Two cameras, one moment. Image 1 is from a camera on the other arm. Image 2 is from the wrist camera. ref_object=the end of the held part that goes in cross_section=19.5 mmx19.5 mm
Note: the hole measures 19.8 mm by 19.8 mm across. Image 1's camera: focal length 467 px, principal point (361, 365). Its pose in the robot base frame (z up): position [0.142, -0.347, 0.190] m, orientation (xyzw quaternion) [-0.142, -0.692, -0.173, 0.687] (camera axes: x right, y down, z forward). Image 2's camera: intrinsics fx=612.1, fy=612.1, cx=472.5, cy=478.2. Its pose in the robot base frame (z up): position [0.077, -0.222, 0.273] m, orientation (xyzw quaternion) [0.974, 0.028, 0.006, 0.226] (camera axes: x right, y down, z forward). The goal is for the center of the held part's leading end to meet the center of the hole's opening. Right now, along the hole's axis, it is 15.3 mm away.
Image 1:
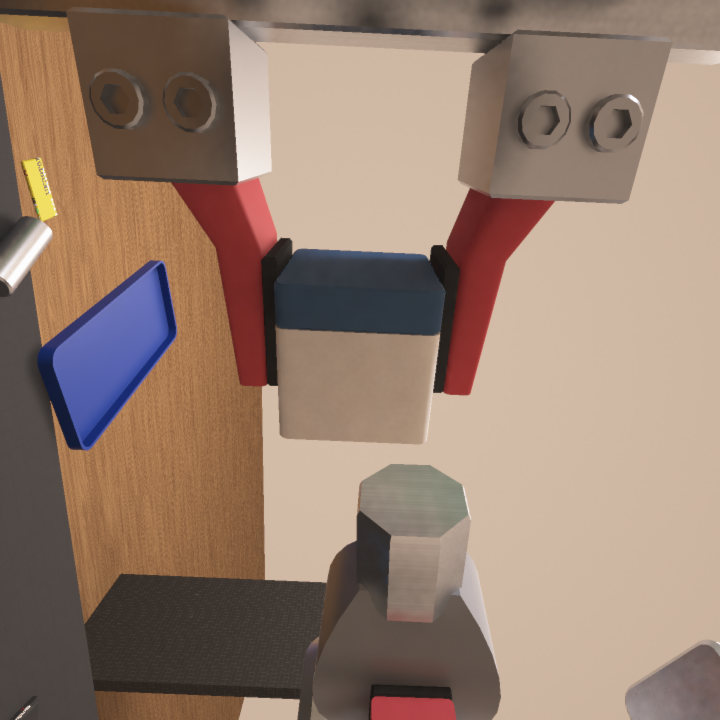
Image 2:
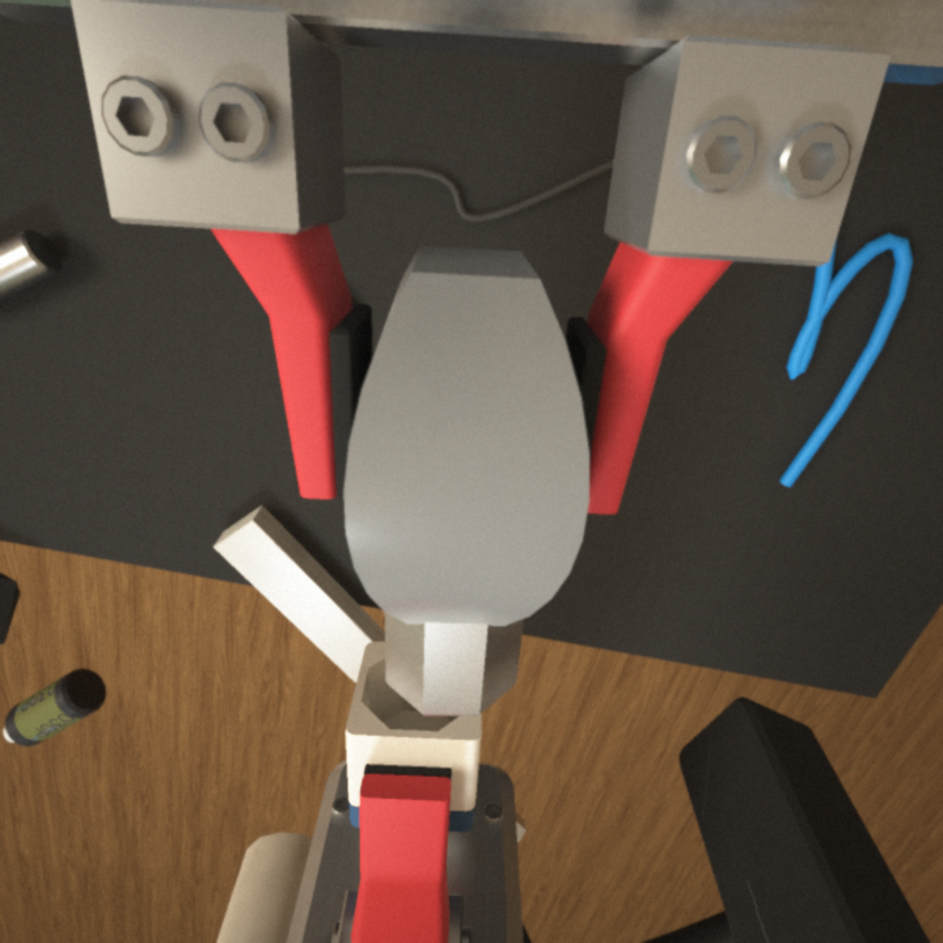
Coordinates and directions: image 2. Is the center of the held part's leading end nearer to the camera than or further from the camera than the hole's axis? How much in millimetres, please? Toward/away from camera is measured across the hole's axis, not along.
nearer, 11.2 mm
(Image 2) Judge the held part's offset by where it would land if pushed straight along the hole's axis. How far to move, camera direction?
11.2 mm away from the camera.
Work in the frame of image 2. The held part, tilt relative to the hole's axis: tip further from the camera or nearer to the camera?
further
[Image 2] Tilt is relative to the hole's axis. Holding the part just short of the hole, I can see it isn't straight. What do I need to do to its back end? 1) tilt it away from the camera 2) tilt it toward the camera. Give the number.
1
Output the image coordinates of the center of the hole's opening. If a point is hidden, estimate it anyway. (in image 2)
(418, 686)
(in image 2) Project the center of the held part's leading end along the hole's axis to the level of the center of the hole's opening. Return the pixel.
(447, 737)
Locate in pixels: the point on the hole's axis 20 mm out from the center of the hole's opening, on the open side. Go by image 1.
(350, 493)
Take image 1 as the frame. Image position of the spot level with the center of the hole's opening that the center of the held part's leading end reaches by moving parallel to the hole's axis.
(421, 424)
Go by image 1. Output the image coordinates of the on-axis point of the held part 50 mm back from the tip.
(401, 670)
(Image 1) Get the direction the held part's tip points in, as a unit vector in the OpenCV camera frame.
[0.00, -0.90, -0.43]
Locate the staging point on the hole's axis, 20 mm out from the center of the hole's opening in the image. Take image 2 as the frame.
(421, 597)
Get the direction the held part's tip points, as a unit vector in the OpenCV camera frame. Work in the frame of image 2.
[-0.06, 0.88, 0.47]
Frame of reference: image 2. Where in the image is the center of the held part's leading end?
(450, 667)
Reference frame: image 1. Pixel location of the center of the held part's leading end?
(412, 496)
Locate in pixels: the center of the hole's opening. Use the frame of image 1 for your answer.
(354, 403)
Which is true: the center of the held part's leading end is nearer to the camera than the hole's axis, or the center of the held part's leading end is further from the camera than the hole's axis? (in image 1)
nearer
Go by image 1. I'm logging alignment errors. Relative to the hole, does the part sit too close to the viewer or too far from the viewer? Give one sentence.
It sits too close to the viewer.
